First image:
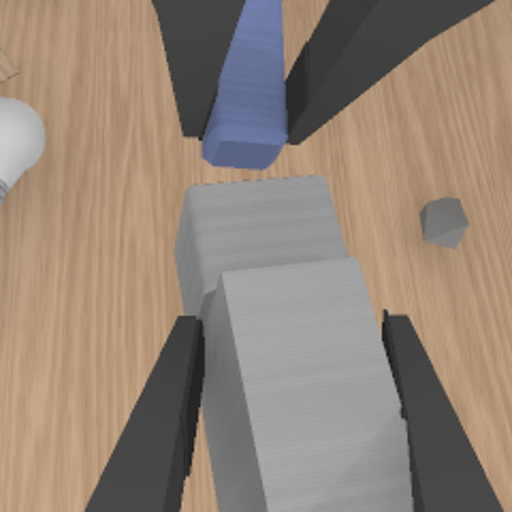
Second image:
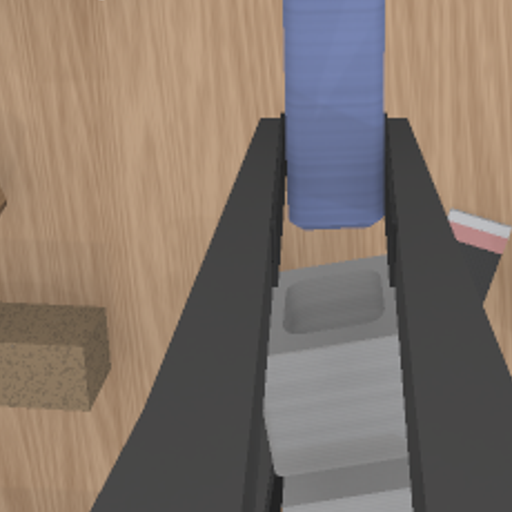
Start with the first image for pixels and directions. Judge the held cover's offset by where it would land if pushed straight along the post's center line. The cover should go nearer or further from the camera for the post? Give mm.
Further, 4.1 mm.

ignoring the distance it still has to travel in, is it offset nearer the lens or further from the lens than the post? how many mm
nearer the lens, 4.1 mm

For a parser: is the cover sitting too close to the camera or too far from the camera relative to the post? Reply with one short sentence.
It is too close to the camera.

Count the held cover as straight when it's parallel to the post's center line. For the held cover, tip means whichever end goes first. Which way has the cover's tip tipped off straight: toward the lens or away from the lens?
Away from the lens, by 6°.

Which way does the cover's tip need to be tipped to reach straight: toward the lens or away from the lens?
Toward the lens, by 6°.

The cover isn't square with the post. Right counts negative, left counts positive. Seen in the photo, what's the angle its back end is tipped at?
-10°

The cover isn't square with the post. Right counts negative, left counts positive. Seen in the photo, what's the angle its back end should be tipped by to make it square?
10°

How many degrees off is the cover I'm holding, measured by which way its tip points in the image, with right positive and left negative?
-10°

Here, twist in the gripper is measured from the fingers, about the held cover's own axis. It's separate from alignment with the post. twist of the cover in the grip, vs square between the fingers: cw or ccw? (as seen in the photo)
cw

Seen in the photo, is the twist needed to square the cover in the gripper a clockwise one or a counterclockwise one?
It's a counterclockwise twist.

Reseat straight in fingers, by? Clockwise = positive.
-12°

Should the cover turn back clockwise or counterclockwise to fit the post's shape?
clockwise
